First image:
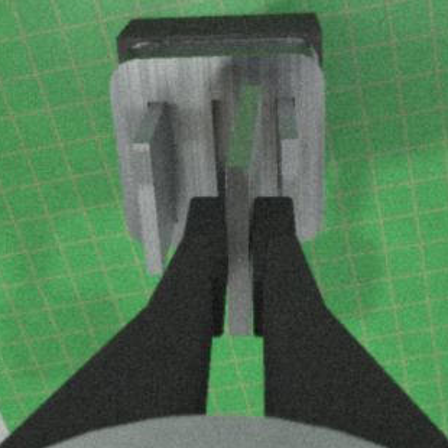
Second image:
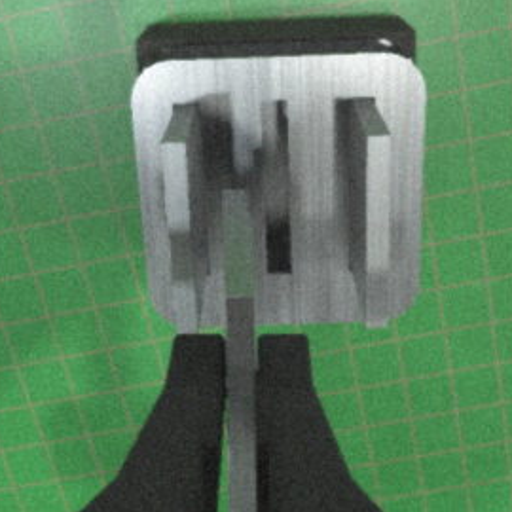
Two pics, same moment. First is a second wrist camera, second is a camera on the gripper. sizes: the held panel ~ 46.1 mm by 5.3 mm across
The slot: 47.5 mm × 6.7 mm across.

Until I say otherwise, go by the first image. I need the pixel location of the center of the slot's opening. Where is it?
(224, 162)
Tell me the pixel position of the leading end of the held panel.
(252, 155)
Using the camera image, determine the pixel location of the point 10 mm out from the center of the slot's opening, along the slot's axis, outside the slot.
(223, 175)
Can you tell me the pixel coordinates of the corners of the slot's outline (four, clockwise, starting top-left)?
(211, 99), (230, 99), (237, 220), (219, 220)
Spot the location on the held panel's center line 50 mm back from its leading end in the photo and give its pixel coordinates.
(240, 244)
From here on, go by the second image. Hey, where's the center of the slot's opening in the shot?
(276, 190)
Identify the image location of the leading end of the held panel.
(235, 280)
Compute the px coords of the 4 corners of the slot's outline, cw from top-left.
(260, 100), (287, 99), (291, 273), (266, 274)
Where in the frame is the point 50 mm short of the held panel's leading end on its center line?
(240, 397)
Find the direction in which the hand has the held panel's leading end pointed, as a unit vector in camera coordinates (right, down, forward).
[-0.05, -0.36, 0.93]
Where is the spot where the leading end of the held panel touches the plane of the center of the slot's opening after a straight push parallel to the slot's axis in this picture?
(238, 241)
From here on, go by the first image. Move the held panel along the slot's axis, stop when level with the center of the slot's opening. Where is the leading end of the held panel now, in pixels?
(253, 125)
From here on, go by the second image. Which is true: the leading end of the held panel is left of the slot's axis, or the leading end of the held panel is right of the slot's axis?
left
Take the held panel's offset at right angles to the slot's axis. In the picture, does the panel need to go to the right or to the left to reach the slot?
It needs to go to the right.
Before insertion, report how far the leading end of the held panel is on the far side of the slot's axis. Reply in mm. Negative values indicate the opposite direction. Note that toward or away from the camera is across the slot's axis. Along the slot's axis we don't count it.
+14.4
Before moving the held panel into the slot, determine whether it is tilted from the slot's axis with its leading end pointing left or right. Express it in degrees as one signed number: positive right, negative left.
-3
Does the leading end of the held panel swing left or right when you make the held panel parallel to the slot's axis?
right
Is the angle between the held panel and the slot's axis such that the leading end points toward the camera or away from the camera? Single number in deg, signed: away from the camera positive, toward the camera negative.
0
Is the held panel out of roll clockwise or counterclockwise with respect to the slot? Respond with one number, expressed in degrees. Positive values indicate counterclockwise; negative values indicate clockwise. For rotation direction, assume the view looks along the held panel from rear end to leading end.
-2
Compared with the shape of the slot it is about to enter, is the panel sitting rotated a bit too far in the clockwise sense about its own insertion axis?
Yes
